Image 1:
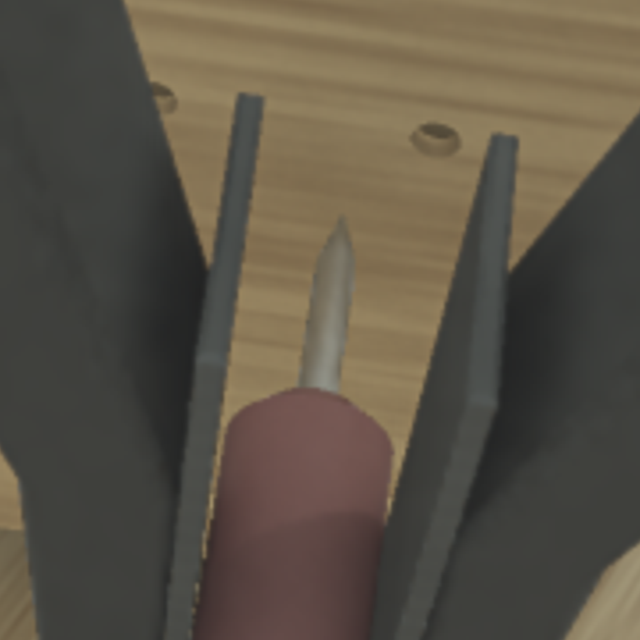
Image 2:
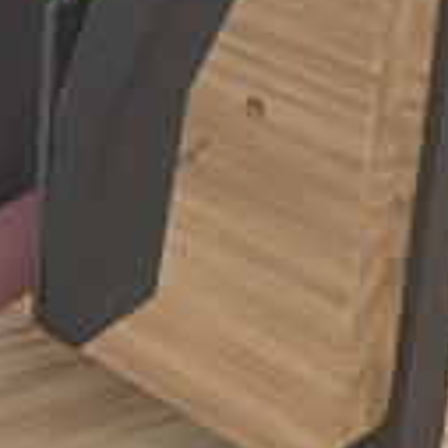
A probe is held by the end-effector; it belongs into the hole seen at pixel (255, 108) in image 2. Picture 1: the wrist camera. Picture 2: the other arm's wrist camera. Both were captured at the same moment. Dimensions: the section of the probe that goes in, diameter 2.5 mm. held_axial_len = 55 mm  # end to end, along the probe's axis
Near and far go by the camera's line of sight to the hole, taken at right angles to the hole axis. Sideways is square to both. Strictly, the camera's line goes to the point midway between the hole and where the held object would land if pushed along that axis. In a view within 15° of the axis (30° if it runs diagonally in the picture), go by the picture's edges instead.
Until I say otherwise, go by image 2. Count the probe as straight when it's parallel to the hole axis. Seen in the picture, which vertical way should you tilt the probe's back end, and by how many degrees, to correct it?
Up, 1.8°
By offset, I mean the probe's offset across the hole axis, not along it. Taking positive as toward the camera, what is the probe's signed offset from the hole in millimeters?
-7.1 mm
